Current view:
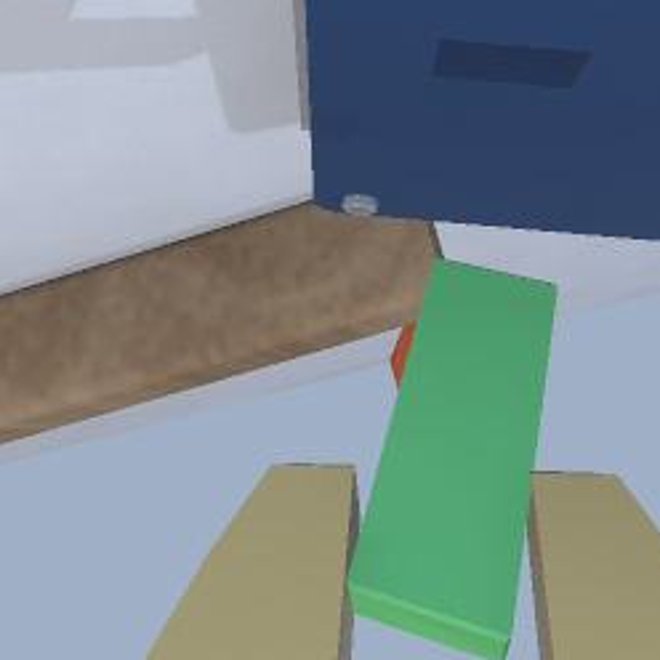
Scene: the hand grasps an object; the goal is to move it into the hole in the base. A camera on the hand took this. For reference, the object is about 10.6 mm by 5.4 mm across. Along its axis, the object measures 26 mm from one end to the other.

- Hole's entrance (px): (508, 64)
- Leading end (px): (493, 286)
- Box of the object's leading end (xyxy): [434, 254, 558, 317]
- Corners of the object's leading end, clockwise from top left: (435, 254), (558, 282), (551, 317), (434, 289)
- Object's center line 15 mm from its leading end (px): (459, 455)
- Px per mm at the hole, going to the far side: 6.1
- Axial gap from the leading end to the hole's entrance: 12.9 mm
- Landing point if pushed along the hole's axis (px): (493, 149)
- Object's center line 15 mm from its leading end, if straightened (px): (494, 479)

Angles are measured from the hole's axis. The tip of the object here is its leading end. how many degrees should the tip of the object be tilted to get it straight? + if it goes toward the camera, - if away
+21°

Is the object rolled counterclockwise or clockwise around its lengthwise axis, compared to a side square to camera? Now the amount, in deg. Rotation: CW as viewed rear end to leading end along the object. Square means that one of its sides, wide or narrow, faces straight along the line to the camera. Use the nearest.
3 degrees counterclockwise

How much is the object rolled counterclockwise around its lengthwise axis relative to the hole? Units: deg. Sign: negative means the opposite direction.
8

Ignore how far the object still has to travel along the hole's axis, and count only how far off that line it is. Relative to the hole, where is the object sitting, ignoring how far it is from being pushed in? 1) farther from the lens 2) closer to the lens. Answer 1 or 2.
1

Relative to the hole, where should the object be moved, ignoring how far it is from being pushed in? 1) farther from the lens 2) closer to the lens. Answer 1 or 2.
2
